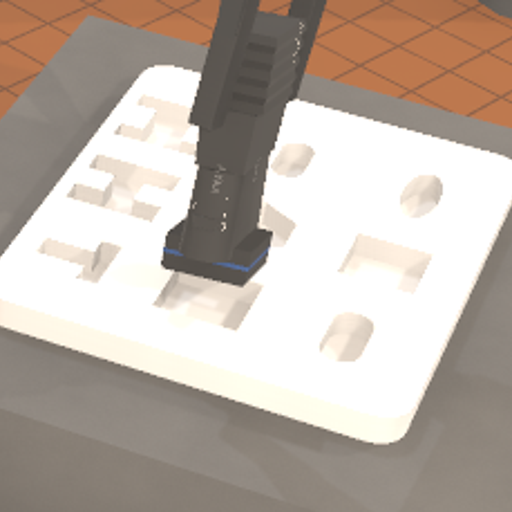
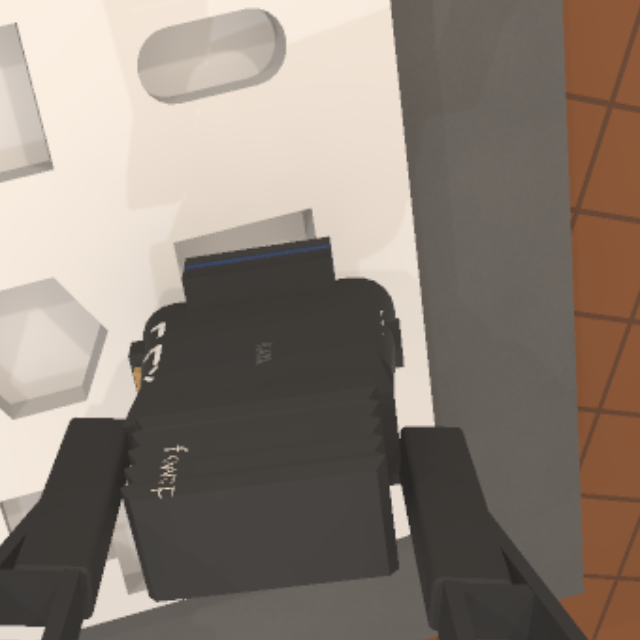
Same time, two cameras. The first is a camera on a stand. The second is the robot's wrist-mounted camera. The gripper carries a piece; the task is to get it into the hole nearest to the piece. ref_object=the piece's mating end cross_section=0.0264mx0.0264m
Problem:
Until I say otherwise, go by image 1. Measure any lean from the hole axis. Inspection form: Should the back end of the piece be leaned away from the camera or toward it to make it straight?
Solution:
The back end should be leaned 16° toward the camera.

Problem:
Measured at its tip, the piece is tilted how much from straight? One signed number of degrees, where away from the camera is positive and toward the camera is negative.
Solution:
-16°
